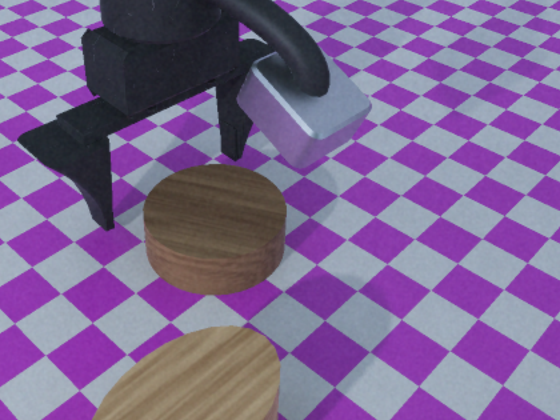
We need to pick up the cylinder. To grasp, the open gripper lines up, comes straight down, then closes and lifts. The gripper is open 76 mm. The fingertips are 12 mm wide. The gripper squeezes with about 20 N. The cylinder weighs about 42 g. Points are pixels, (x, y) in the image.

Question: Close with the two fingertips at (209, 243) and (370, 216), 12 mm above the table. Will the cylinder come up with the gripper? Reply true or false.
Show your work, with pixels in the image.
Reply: Way in: a finger hits the cylinder at (211, 236).
Answer: false
